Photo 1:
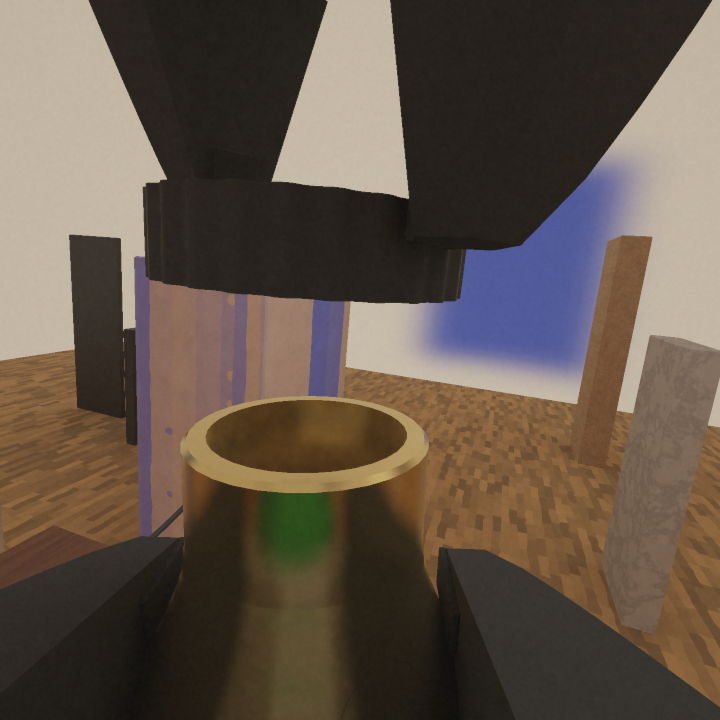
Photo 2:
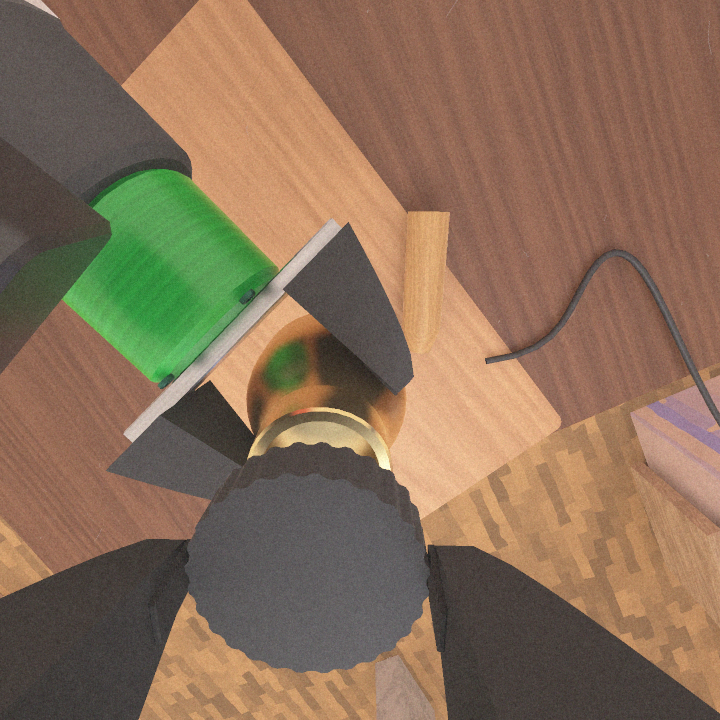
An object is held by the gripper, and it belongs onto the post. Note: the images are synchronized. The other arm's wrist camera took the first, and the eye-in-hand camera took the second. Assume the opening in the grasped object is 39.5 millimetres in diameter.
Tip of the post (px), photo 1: (309, 428)
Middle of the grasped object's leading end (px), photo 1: (310, 284)
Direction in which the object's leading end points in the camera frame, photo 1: [-0.08, 0.97, 0.22]
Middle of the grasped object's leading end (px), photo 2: (314, 538)
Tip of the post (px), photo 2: (319, 476)
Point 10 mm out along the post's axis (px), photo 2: (317, 500)
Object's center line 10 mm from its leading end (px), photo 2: (307, 576)
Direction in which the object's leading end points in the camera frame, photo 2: [0.02, -0.27, 0.96]
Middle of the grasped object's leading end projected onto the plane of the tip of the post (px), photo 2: (320, 476)
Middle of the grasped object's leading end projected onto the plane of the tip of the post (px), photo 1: (308, 427)
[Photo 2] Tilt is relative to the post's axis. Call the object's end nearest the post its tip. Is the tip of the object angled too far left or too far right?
Too far right
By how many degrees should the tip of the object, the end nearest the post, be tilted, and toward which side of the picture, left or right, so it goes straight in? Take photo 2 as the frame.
4° to the left
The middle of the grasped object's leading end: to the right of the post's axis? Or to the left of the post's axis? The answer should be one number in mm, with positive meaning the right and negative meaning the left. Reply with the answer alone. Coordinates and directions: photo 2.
0
